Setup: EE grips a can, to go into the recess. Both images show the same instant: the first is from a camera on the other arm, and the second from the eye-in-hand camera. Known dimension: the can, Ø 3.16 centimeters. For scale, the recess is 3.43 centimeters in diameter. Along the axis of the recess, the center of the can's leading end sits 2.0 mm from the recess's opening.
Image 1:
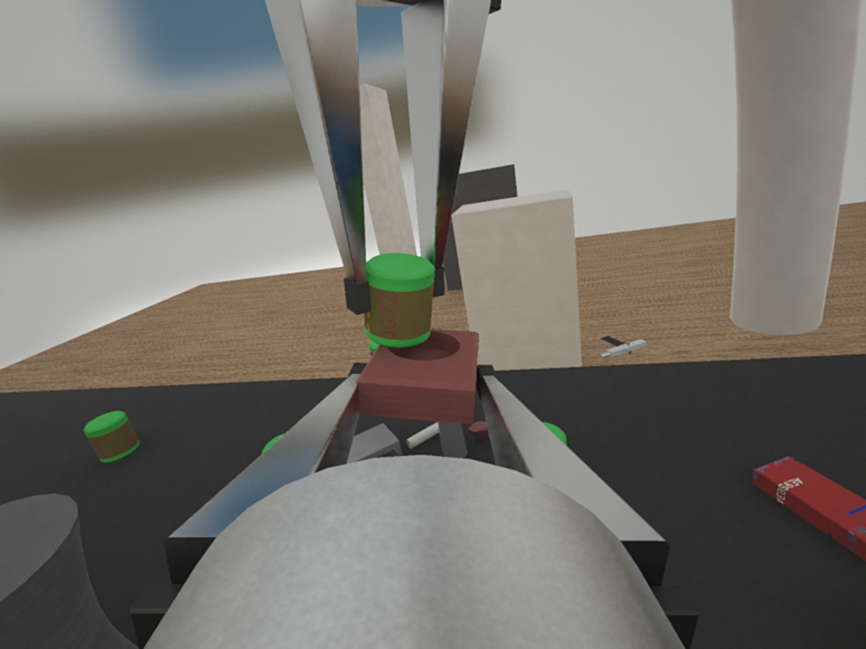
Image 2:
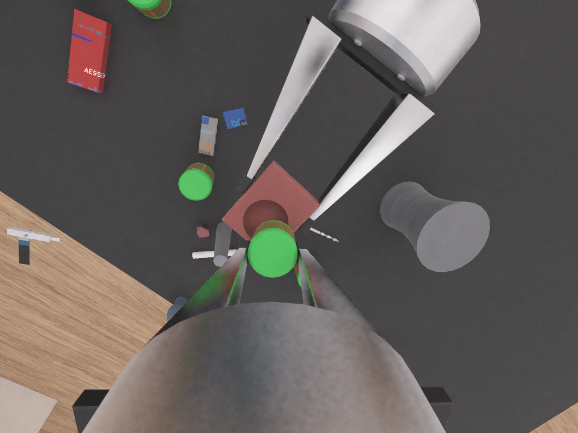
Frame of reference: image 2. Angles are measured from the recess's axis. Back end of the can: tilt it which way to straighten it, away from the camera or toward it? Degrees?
Away from the camera, 7°
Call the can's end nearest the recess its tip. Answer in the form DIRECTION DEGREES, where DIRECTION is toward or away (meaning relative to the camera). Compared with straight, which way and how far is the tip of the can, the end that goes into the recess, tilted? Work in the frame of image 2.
away 7
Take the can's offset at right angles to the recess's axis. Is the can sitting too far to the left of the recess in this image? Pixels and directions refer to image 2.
No
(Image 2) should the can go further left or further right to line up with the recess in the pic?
further left
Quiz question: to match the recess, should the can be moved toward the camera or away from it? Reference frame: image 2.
Toward it
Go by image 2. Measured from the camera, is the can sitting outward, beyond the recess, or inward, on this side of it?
Outward
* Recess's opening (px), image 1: (423, 344)
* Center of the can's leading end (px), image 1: (397, 333)
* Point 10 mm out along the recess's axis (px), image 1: (423, 324)
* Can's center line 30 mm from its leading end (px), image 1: (399, 275)
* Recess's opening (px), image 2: (265, 222)
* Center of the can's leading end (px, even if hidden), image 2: (273, 240)
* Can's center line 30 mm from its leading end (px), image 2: (272, 251)
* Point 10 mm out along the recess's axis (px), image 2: (264, 226)
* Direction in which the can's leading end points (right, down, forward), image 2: [-0.03, -0.17, 0.99]
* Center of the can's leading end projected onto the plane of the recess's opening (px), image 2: (274, 239)
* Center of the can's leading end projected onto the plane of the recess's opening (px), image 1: (397, 337)
